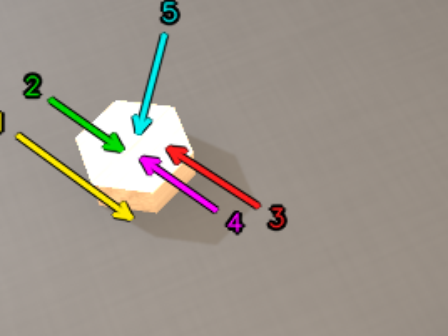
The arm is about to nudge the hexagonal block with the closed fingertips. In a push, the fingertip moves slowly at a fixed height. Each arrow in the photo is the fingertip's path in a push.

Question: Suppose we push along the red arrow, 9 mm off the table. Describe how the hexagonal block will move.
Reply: It slides, and turns counterclockwise by about 20° (seen from above).
